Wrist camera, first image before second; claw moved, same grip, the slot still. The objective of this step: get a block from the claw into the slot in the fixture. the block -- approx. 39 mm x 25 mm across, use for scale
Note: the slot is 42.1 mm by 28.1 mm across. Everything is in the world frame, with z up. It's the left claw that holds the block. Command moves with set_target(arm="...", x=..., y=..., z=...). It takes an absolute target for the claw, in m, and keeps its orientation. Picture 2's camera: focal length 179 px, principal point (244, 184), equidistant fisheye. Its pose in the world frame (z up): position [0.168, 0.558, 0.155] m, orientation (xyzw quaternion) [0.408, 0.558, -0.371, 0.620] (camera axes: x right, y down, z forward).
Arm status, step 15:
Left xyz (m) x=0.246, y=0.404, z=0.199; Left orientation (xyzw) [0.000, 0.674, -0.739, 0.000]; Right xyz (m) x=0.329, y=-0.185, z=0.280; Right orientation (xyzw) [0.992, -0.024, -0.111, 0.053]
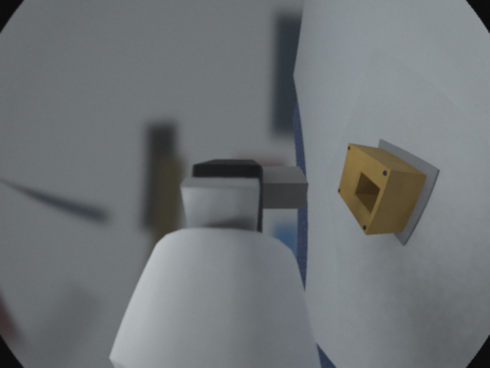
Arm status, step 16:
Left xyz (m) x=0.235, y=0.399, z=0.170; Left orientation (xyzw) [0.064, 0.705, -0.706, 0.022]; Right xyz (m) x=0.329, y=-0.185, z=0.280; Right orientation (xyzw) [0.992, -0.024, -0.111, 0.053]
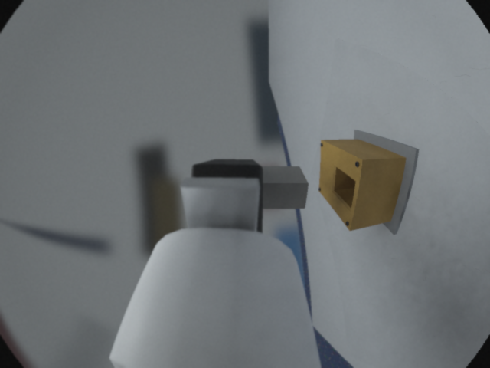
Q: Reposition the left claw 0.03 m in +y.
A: set_target(arm="left", x=0.235, y=0.429, z=0.170)
